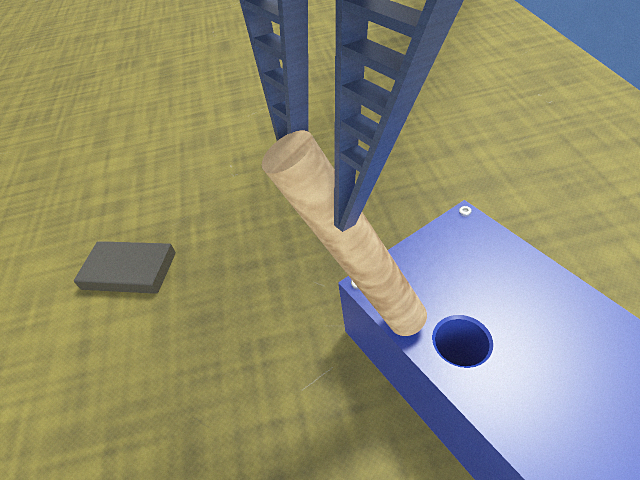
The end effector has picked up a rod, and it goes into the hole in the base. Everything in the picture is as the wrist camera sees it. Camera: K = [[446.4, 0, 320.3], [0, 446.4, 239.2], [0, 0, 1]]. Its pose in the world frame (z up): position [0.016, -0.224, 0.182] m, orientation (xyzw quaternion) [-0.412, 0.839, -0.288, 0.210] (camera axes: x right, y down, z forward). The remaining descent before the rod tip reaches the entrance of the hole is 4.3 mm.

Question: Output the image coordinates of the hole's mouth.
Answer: (462, 340)
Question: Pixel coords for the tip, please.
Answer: (407, 317)
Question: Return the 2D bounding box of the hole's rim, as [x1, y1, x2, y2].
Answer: [435, 317, 489, 364]
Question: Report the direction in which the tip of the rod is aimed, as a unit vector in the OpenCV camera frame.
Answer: [0.48, 0.59, 0.65]
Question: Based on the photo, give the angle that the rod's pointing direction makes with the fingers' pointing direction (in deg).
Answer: 29
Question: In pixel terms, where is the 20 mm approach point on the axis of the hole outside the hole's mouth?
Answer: (470, 308)
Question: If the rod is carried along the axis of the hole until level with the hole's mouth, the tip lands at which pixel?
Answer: (407, 324)
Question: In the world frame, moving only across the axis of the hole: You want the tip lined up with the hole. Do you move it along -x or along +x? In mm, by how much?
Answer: 16.5 mm -x
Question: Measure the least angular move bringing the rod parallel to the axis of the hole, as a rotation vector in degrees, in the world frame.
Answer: [17, -13, 0]
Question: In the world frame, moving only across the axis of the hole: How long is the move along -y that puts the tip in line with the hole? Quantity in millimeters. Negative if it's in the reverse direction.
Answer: 10.2
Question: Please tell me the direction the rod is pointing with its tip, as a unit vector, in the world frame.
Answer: [-0.23, -0.29, -0.93]
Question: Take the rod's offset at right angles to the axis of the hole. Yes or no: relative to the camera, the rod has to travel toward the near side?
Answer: Yes
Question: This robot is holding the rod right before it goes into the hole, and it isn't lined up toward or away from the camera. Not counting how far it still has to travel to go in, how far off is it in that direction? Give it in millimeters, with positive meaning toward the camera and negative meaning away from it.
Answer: -2.2 mm
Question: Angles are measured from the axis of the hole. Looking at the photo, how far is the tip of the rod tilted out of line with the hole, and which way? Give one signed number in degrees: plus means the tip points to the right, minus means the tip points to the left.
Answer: 21°
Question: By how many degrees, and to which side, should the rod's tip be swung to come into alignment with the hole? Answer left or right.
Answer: 21 degrees, left
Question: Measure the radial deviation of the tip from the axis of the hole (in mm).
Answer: 19.3
